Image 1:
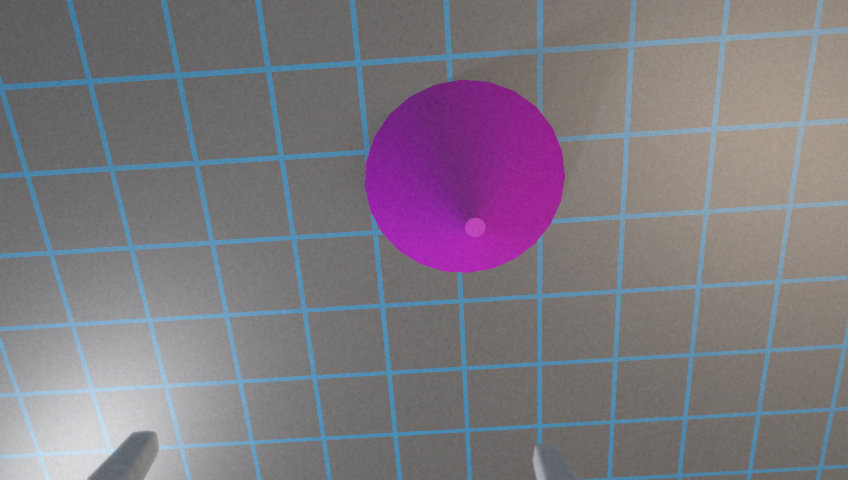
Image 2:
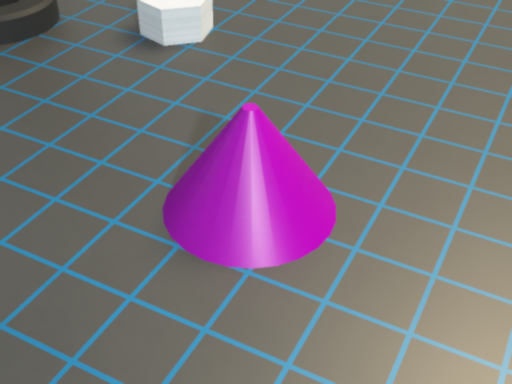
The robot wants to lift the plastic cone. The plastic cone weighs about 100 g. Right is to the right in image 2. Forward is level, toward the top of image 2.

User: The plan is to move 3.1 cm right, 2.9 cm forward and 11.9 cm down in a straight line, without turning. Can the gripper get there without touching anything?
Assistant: Yes
